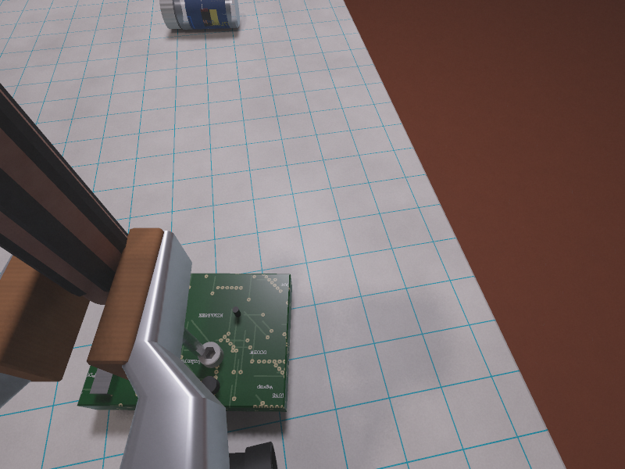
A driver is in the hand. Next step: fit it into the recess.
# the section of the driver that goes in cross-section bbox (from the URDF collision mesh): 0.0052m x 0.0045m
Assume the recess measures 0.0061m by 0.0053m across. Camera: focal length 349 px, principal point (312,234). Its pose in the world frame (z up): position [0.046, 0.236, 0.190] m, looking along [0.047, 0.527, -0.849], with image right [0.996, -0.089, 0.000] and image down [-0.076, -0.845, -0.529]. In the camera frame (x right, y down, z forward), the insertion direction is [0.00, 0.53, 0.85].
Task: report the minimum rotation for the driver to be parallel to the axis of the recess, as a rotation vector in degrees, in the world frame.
[0, 0, 0]
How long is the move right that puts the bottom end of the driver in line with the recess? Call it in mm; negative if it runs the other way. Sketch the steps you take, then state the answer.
Tip at (199,350), recess at (208,352)
Gap along the axis ≈ 3.5 mm
Pushed straight in, it lands at (201,352)
Its miss has a component of 7.0 px left
Scale that way ≈ 2.18 px/mm
Offset = 7.0 / 2.18 = 3.2 mm
Answer: +3.2
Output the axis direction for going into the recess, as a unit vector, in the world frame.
[0.00, 0.00, -1.00]
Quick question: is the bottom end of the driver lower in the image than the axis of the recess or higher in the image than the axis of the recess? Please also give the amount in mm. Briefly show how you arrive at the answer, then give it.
Tip at (199,350), recess at (208,352)
Gap along the axis ≈ 3.5 mm
Pushed straight in, it lands at (201,352)
Its miss has a component of 0.2 px up in the image
Scale that way ≈ 2.27 px/mm
Offset = 0.2 / 2.27 = 0.1 mm
Answer: 0.1 mm higher
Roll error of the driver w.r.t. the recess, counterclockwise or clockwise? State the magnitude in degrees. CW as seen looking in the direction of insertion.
2° counterclockwise
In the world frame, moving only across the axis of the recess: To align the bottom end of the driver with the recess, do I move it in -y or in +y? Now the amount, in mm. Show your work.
Move right ≈ 3.2 mm, along [1.00, -0.09, 0.00]
Move down in the image ≈ 0.1 mm, along [-0.09, -1.00, 0.00]
y: 3.2 × -0.09 + 0.1 × -1.0 = -0.4 mm
Answer: 0.4 mm -y
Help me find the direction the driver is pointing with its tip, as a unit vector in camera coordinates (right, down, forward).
[0.00, 0.53, 0.85]
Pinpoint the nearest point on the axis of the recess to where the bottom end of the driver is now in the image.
(206,351)
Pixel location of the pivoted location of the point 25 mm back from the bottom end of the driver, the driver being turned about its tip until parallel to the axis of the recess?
(182,335)
